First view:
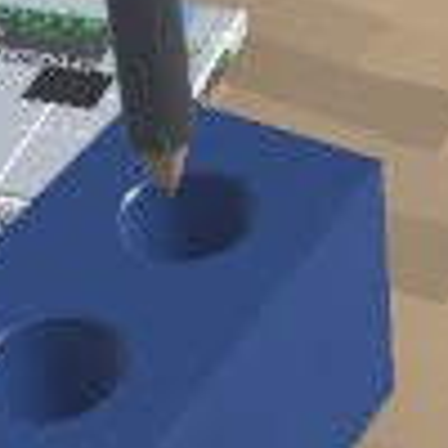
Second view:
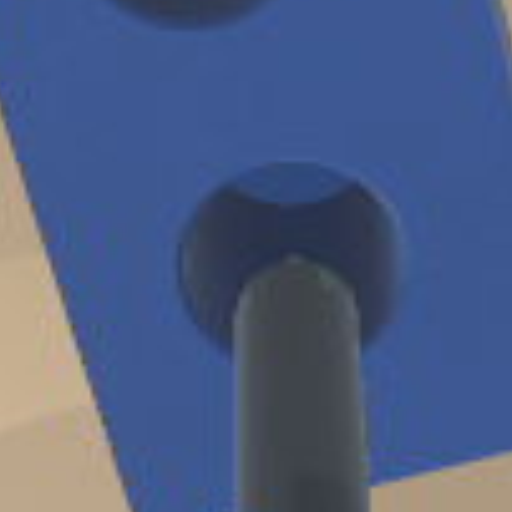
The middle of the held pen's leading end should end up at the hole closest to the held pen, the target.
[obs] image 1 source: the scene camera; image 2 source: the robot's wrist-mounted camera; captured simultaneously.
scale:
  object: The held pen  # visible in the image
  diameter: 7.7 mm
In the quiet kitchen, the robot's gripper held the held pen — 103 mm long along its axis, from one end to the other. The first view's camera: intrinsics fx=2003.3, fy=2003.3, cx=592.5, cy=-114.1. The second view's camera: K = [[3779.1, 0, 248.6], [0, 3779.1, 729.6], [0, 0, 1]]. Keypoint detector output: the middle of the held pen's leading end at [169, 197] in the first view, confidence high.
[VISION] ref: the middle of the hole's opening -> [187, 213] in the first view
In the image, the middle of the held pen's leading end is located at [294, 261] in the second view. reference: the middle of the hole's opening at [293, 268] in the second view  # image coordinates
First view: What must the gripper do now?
It's lined up and straight, so push it straight in.
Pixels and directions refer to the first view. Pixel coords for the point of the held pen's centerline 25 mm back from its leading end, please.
[146, 18]
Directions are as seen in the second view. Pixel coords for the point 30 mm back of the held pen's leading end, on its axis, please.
[301, 449]
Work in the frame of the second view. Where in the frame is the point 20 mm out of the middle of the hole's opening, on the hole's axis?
[296, 387]
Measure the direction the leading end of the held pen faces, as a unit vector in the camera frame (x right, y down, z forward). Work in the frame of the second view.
[0.00, -0.48, 0.88]
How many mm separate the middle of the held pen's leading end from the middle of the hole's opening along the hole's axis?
4 mm
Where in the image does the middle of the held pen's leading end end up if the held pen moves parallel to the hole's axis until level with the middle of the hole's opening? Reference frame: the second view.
[294, 240]
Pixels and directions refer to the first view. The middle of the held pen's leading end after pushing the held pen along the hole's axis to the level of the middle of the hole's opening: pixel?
[173, 222]
